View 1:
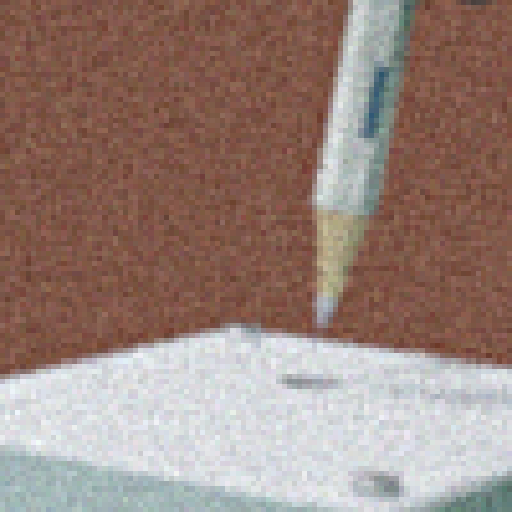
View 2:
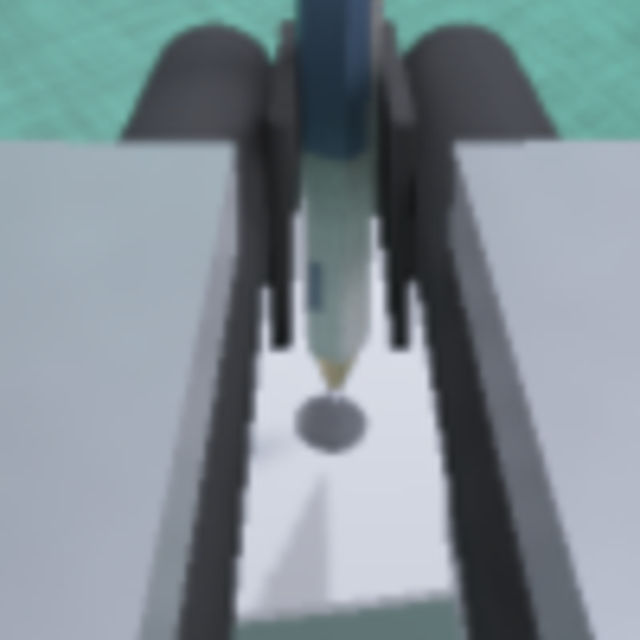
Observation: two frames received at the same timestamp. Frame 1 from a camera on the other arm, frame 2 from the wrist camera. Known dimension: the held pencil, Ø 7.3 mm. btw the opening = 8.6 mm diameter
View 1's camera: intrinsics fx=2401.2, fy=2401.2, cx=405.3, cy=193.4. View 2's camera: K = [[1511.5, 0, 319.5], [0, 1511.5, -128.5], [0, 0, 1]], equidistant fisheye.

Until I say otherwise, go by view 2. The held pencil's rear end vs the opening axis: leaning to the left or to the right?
Left
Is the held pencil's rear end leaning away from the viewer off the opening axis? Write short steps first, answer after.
If it were straight, the held pencil would be seen about 36° from end-on
It's seen about 28° from end-on
Its rear end leans 36 - 28 = 8° toward the viewer, so its leading end points away from the viewer
So: No
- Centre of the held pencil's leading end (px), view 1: (322, 325)
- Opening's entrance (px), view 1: (313, 382)
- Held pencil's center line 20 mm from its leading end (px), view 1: (354, 160)
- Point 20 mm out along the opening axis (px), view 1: (319, 215)
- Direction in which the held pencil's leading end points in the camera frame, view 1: [-0.19, 0.98, 0.08]
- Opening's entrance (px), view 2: (330, 423)
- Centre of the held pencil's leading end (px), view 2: (335, 398)
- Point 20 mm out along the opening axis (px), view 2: (347, 316)
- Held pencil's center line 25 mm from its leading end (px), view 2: (336, 278)
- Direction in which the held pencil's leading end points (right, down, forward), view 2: [0.00, 0.75, 0.67]
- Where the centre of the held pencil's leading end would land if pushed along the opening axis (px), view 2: (329, 431)
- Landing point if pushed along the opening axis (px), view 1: (320, 381)
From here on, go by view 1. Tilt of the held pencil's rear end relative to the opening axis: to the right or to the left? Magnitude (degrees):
9° right
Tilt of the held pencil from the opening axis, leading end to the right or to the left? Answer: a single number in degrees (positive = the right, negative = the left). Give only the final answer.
-9
